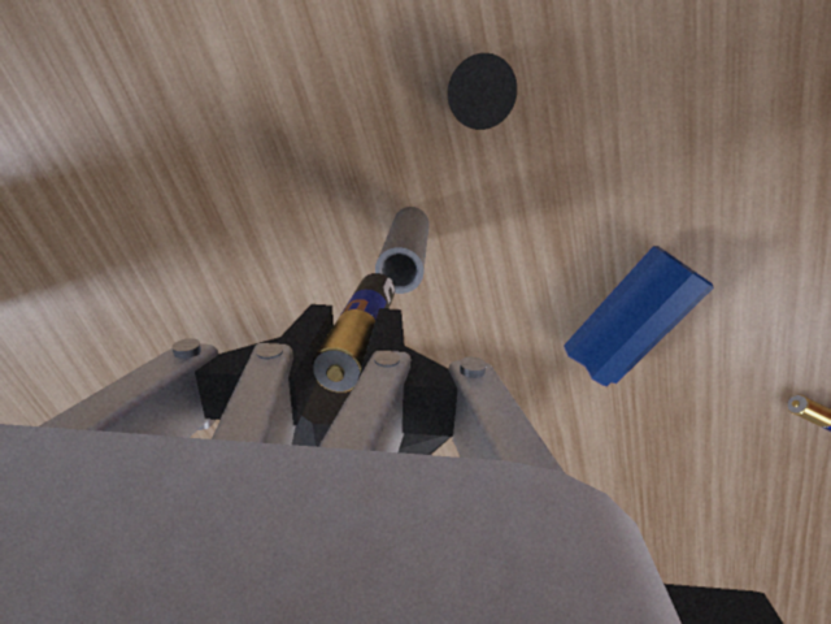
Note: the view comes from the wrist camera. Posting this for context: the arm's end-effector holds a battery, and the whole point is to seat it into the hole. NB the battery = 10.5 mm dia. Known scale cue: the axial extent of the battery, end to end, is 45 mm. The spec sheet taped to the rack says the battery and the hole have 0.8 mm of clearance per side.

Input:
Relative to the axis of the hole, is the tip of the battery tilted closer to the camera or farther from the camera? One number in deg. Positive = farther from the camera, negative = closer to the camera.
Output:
0
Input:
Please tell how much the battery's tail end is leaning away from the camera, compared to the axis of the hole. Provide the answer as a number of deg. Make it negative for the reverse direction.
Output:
0
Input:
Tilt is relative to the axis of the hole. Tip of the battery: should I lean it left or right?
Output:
Left.
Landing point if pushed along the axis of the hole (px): (386, 262)
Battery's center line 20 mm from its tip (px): (362, 319)
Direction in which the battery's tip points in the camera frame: [0.11, -0.42, 0.90]
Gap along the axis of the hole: 22.9 mm
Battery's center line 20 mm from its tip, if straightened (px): (366, 321)
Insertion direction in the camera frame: [0.06, -0.44, 0.90]
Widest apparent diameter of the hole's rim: 36 px
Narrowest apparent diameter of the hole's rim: 33 px
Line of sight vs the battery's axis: 25°
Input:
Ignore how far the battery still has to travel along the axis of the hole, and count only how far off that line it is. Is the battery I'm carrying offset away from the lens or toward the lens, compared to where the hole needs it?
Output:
It's offset toward the lens.
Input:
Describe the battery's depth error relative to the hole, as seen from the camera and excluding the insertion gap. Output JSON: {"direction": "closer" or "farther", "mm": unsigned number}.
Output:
{"direction": "closer", "mm": 1.6}
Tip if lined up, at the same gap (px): (392, 299)
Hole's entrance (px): (399, 271)
